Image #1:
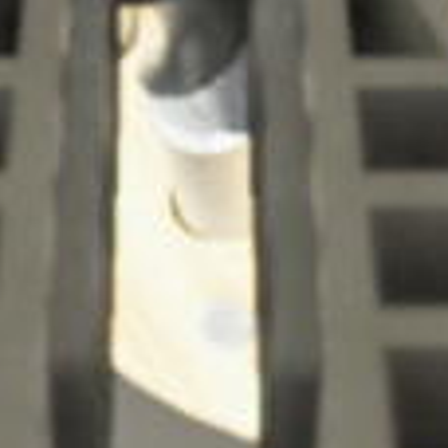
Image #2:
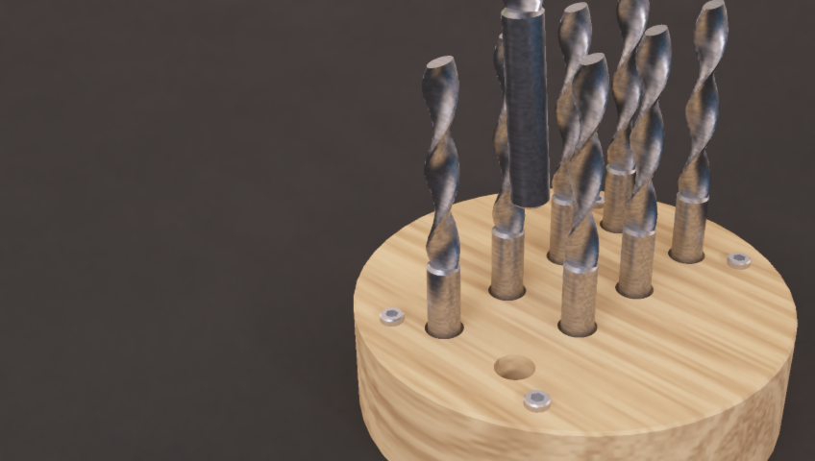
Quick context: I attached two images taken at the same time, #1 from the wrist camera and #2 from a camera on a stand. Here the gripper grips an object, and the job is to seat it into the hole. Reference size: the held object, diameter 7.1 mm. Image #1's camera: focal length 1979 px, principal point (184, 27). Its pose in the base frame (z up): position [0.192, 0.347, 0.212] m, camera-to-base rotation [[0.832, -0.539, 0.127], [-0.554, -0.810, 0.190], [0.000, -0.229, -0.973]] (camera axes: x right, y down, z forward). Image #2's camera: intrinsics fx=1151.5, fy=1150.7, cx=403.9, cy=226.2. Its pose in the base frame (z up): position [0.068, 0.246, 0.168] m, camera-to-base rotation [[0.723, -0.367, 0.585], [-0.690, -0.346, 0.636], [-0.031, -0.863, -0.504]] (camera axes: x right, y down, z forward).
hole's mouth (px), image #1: (211, 197)
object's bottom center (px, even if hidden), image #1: (226, 196)
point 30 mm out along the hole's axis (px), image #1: (216, 143)
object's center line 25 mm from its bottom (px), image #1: (212, 128)
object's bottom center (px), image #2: (530, 201)
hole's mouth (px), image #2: (514, 367)
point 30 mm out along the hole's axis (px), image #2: (517, 239)
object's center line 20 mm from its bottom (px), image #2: (526, 98)
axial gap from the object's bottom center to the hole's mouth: 41 mm
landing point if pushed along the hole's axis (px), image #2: (525, 384)
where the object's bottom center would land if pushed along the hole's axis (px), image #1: (217, 260)
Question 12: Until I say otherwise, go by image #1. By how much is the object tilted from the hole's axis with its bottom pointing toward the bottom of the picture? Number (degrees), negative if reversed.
1.4
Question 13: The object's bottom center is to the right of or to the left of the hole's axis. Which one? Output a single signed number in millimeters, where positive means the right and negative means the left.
1
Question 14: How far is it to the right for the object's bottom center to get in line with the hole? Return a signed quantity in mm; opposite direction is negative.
-1
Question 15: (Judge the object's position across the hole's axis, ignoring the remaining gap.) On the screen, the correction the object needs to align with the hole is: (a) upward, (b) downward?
(a) upward
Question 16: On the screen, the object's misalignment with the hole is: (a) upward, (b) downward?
(b) downward
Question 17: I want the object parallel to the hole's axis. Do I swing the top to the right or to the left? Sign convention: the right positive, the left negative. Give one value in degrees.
3.1
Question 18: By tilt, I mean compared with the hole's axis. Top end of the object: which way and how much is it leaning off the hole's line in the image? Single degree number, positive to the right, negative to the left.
-3.1°
